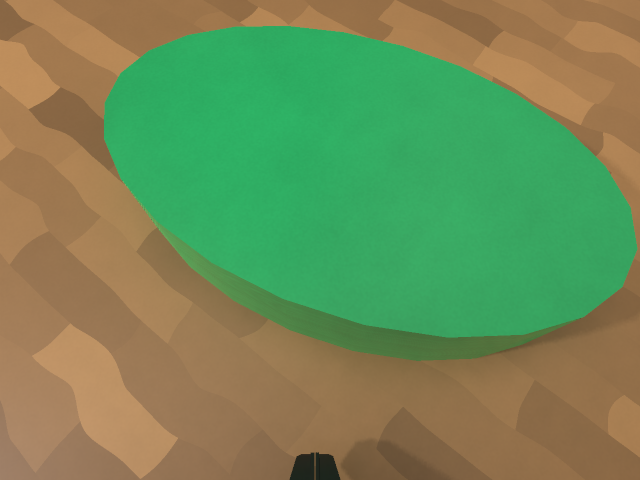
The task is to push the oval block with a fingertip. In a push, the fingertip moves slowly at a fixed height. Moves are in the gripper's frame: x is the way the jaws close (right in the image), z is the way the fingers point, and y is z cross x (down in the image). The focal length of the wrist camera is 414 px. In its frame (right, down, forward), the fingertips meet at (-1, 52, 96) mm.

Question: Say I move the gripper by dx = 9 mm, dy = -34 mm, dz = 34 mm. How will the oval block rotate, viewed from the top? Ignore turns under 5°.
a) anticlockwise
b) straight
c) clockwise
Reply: b

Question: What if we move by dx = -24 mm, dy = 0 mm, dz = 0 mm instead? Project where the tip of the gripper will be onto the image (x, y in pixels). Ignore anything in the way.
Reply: (212, 463)
